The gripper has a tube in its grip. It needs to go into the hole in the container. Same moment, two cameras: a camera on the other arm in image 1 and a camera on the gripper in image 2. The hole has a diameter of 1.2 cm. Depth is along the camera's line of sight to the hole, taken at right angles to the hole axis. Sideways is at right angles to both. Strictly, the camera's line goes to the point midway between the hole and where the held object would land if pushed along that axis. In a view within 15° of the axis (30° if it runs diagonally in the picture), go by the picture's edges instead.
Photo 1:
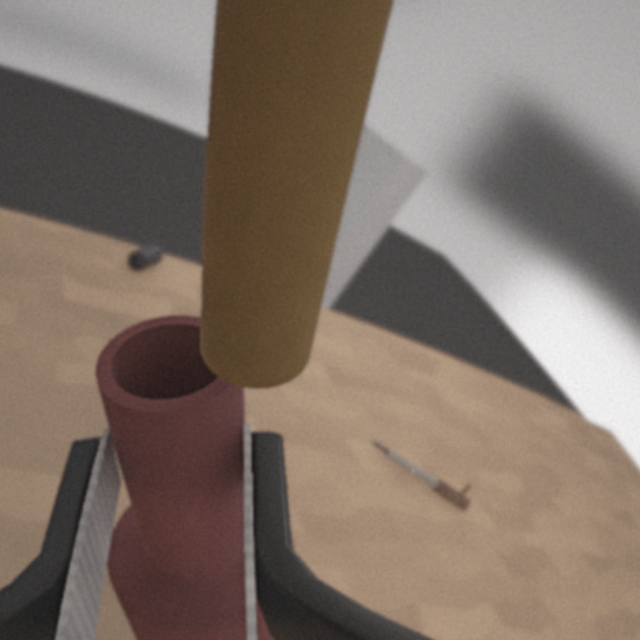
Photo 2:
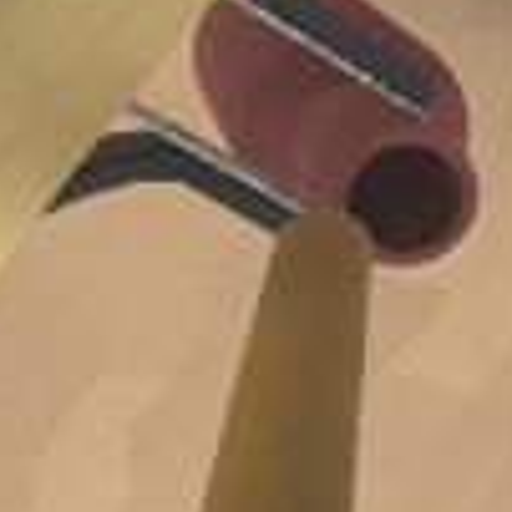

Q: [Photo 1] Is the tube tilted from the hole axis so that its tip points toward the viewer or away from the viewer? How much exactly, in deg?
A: 9.4° away
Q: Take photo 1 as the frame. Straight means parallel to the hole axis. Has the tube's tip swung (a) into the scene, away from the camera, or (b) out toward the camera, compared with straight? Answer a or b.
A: a
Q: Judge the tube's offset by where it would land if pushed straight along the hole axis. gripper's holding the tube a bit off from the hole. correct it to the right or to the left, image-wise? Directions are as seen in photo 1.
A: to the left
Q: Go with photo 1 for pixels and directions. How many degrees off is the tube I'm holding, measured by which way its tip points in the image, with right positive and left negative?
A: -4.0°
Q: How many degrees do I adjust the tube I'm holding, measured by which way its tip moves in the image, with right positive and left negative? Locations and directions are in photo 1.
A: 4.0°
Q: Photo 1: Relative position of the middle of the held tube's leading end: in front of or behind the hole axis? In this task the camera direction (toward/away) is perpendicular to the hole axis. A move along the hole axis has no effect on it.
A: In front
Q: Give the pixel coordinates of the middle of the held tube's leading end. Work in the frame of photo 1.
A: (256, 345)
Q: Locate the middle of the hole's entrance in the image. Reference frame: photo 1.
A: (168, 359)
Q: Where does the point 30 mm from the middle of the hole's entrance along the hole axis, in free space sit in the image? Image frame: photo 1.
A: (136, 63)
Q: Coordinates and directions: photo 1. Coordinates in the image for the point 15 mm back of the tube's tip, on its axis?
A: (273, 209)
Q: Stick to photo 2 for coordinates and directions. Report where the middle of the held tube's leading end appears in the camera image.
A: (323, 254)
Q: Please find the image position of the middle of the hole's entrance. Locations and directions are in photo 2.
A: (405, 198)
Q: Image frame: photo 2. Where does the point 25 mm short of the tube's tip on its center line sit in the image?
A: (311, 318)
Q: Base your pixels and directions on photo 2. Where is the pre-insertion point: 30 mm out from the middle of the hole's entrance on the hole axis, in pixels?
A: (464, 271)
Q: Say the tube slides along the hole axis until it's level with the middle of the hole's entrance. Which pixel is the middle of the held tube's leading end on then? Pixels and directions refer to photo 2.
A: (316, 242)
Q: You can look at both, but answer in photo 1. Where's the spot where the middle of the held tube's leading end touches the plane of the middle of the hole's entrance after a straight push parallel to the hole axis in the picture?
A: (256, 389)
